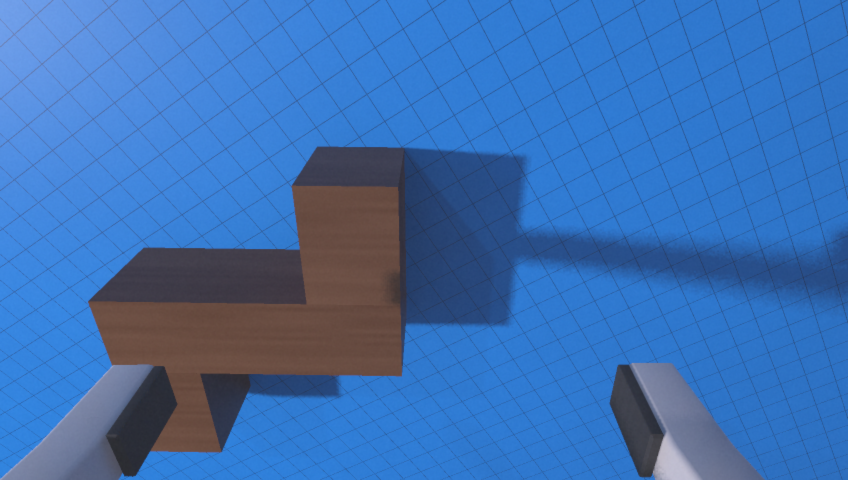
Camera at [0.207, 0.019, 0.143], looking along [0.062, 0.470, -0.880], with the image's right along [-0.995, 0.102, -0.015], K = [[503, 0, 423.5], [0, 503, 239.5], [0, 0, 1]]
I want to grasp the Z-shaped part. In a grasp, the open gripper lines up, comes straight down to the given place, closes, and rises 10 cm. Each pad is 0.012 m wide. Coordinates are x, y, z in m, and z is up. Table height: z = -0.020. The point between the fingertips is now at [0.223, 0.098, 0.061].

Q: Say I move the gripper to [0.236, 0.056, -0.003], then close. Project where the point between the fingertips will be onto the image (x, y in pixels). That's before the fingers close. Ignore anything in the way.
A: [343, 120]

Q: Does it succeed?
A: No.

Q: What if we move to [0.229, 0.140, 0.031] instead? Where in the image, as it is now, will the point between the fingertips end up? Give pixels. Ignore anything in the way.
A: [396, 416]

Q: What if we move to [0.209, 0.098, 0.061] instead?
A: [457, 379]
